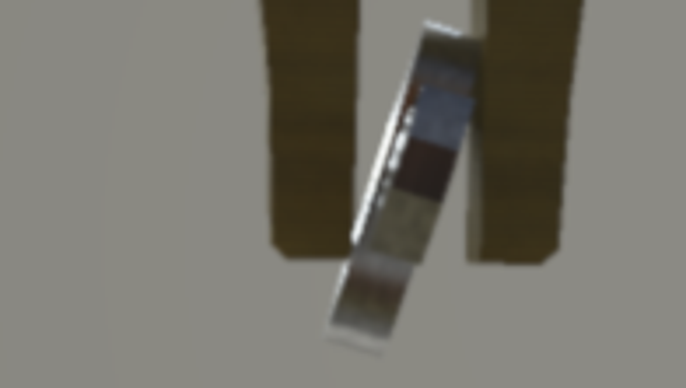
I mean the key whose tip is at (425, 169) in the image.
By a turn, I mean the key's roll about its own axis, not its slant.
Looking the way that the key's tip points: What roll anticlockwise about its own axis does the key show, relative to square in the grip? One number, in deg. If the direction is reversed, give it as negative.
16
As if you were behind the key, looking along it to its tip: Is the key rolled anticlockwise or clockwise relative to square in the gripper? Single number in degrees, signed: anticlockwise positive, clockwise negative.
16
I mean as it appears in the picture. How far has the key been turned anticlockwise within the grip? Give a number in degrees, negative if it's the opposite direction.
-16
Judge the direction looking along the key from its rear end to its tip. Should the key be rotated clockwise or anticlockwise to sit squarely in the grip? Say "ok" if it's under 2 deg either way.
Clockwise
